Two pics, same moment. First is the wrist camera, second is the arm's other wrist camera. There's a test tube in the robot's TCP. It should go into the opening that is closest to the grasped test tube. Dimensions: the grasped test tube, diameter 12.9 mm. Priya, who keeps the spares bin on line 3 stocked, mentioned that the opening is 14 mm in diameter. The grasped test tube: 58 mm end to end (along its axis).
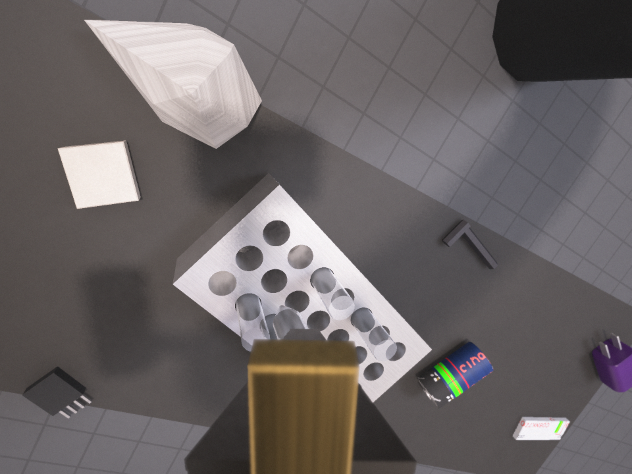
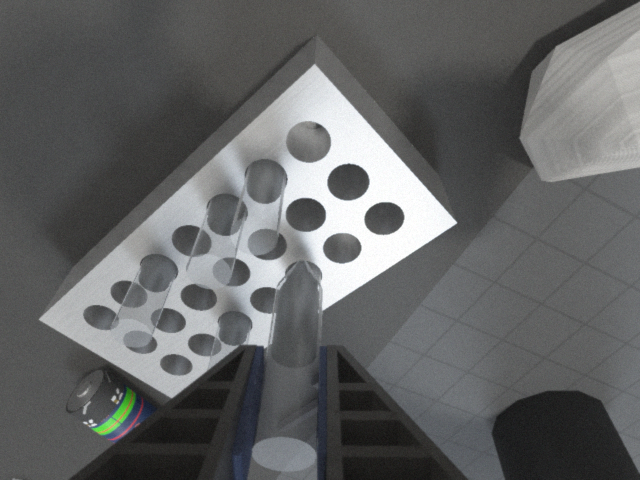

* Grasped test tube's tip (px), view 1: (281, 308)
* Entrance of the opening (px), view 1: (274, 281)
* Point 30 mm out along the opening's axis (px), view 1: (285, 309)
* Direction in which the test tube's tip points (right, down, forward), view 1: [-0.30, -0.35, 0.89]
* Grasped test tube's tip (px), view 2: (302, 264)
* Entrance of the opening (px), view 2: (306, 215)
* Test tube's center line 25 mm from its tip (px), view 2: (296, 328)
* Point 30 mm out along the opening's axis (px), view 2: (302, 271)
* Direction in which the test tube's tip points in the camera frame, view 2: [0.03, -0.61, 0.79]
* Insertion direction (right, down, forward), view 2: [0.01, -0.58, 0.81]
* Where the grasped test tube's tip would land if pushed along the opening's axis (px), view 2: (305, 211)
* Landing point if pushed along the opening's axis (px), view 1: (271, 281)
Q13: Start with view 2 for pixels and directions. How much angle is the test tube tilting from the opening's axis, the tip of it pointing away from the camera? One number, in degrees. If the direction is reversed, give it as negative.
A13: -2
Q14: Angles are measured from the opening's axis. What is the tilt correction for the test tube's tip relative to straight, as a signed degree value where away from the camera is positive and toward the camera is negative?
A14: +2°
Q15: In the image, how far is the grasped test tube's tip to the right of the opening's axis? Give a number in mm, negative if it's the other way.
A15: 0
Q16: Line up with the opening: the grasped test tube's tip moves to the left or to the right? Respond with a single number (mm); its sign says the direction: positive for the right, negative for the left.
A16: 0
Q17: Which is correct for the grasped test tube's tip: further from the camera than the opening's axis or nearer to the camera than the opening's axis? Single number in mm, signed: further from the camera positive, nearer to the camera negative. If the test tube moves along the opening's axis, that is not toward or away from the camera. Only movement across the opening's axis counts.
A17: -1
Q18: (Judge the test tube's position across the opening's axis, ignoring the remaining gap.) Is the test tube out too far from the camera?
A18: No
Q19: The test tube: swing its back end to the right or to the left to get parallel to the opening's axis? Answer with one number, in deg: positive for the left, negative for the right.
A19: -1
